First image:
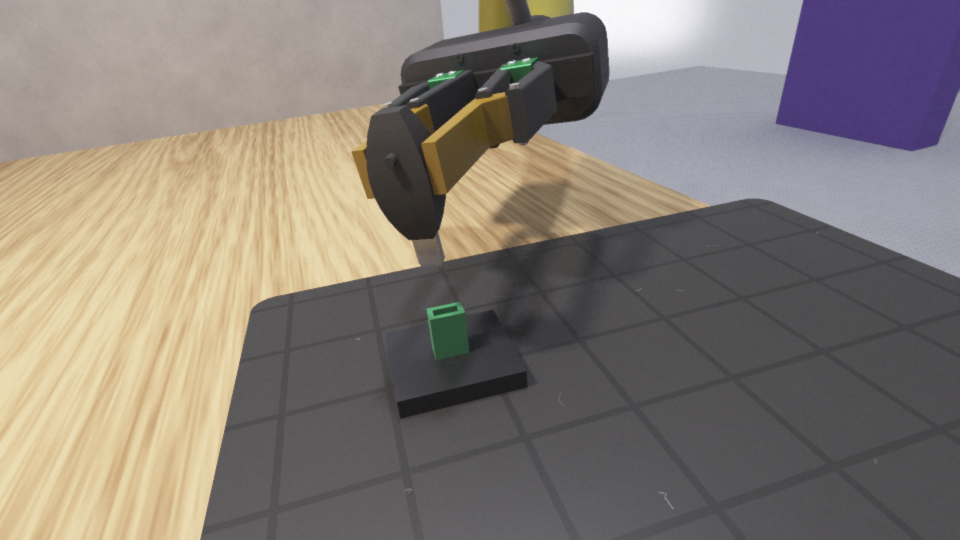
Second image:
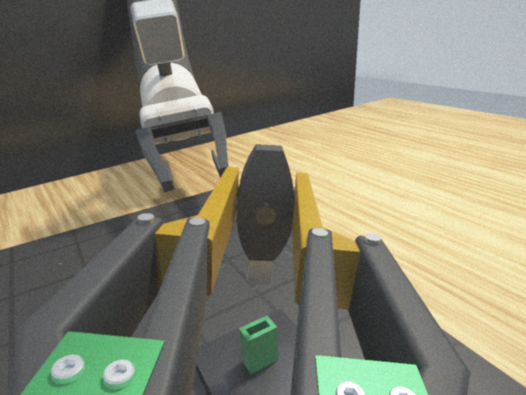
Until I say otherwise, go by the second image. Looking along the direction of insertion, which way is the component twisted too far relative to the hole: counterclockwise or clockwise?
clockwise

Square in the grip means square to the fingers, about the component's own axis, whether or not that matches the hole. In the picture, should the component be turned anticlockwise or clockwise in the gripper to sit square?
clockwise

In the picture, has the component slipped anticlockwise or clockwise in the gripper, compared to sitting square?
anticlockwise

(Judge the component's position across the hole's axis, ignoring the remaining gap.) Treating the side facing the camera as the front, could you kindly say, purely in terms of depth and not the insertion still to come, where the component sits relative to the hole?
Behind it

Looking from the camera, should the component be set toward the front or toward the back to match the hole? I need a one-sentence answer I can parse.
It should be set toward the front.

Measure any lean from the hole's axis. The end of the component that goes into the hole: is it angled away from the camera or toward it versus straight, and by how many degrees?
Toward the camera, 3°

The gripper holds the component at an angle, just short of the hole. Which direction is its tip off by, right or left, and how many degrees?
Left, 6 degrees

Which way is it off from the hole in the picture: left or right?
Right

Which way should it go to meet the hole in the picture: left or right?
Left

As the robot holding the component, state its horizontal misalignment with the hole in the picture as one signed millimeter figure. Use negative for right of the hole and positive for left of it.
-1.9 mm
